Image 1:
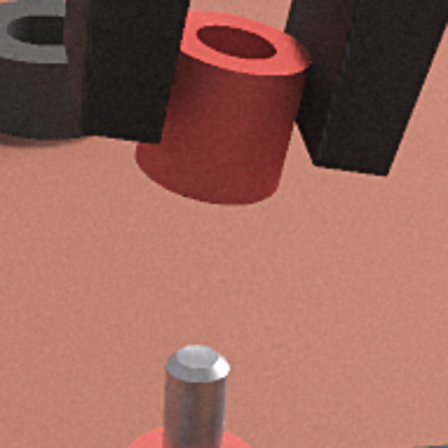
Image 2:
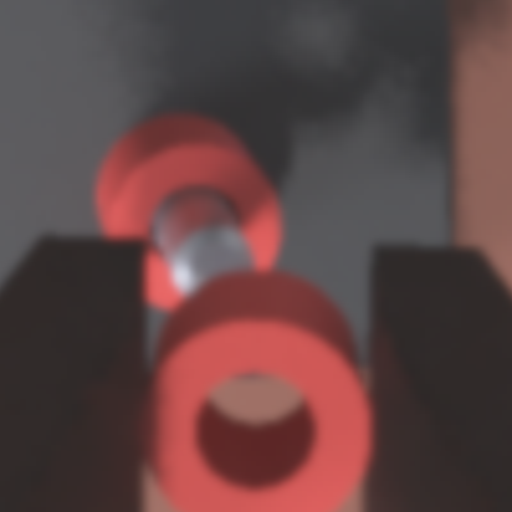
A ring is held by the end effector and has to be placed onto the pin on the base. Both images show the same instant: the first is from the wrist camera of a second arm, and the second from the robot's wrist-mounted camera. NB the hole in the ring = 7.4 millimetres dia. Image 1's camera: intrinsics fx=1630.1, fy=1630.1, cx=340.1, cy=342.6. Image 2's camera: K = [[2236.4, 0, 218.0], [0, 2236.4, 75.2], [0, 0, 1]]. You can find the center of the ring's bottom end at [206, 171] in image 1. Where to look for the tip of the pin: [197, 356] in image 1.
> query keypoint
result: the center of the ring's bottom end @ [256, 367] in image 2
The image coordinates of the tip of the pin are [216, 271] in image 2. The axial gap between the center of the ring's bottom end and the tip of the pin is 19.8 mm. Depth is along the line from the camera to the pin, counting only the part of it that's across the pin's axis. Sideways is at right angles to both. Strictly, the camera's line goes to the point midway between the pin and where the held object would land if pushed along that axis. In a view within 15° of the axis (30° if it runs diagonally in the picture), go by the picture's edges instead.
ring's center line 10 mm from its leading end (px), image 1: [229, 72]
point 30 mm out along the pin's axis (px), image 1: [215, 74]
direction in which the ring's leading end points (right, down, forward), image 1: [-0.25, 0.83, 0.49]
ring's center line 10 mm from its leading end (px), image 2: [255, 416]
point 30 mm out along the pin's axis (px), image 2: [280, 399]
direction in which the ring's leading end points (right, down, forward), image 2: [0.02, -0.17, 0.99]
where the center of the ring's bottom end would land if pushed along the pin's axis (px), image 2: [217, 286]
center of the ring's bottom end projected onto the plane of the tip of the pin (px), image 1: [195, 350]

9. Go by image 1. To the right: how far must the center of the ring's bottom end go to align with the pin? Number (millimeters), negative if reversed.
0.3

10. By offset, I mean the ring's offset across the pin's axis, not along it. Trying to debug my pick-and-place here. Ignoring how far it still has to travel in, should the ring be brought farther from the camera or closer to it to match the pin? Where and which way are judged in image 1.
Closer

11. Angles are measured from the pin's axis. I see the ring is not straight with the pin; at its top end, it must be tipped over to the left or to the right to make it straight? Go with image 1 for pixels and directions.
It must be tipped to the left.
